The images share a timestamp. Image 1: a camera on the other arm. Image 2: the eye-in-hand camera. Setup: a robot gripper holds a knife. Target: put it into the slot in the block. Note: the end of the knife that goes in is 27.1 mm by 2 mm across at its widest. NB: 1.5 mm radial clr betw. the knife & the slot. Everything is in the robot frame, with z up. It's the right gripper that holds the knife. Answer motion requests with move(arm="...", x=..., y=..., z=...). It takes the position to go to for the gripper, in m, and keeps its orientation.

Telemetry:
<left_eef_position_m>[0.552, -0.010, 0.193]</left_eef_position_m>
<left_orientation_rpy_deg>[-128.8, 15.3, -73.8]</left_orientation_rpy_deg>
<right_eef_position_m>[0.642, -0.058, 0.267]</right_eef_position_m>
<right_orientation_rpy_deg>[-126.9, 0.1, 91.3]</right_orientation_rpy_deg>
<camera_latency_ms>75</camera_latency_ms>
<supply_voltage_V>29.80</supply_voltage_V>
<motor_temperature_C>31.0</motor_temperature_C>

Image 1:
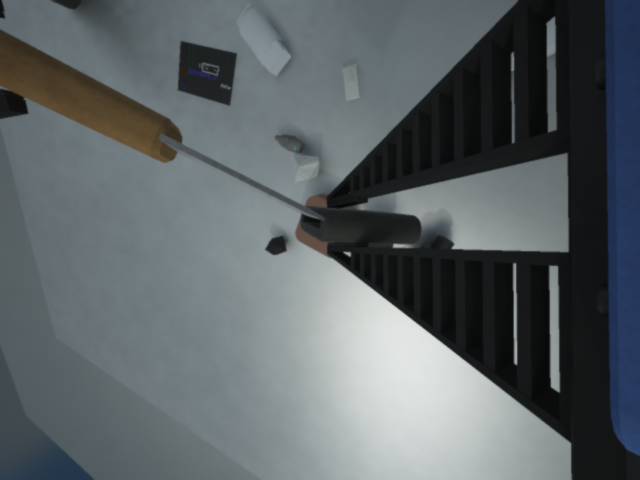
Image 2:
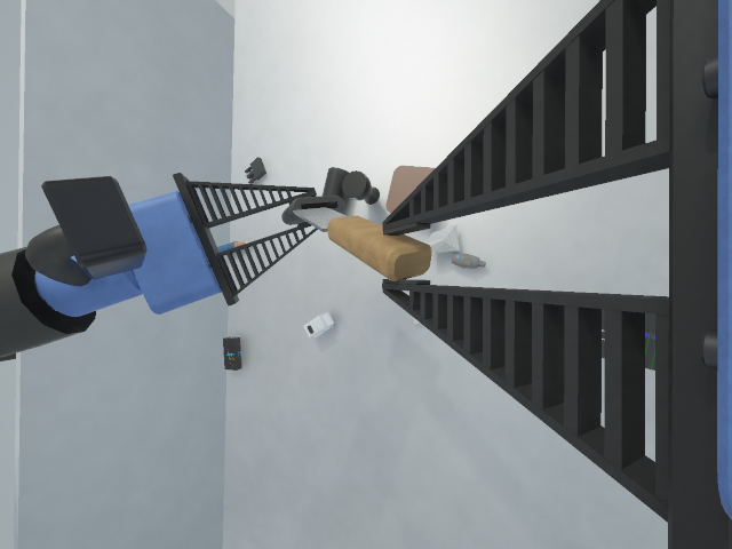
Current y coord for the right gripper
-0.058 m
